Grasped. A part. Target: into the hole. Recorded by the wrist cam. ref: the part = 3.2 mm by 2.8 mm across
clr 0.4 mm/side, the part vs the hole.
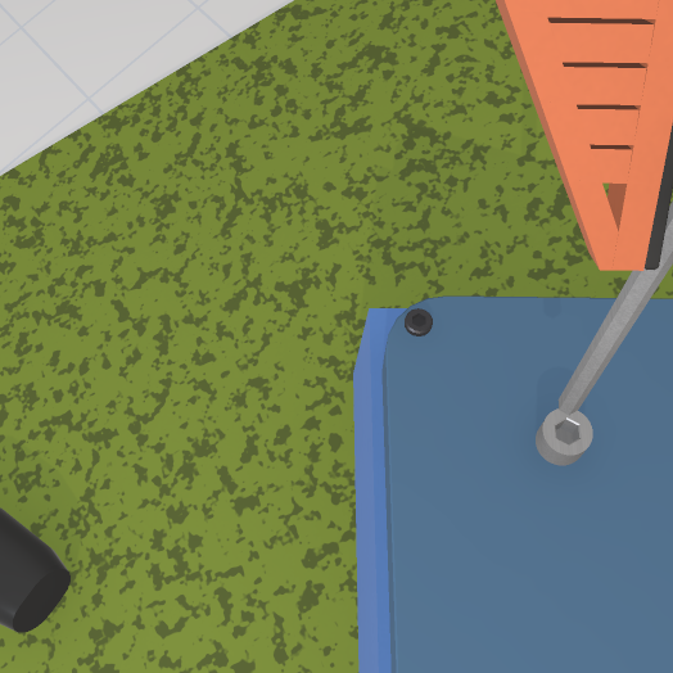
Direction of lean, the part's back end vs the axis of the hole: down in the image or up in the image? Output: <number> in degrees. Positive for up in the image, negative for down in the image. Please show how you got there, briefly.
Tip at x=567, y=405
30 mm back along its center line: x=622, y=316
If it were straight, that would be at x=633, y=310
The difference has a component of 6.2 px down in the image
At about 7.53 px/mm, that's 6.2 / 7.53 = 0.8 mm
Its back end leans asin(0.8 / 30) = 2° that way, so its tip points up in the image
Final answer: -2
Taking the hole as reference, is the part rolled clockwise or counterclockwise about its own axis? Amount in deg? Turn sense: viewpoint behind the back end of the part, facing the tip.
Clockwise, 1°
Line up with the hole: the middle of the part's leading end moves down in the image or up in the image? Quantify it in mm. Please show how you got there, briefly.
Tip at x=567, y=405, hole at x=567, y=431
Gap along the axis ≈ 6.7 mm
Pushed straight in, it lands at x=556, y=422
Its miss has a component of 8.9 px up in the image
Scale that way ≈ 6.06 px/mm
Offset = 8.9 / 6.06 = 1.5 mm
Final answer: Down, 1.5 mm
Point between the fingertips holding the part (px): x=665, y=262
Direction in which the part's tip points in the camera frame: [-0.02, 0.34, 0.94]
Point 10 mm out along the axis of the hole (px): x=585, y=406
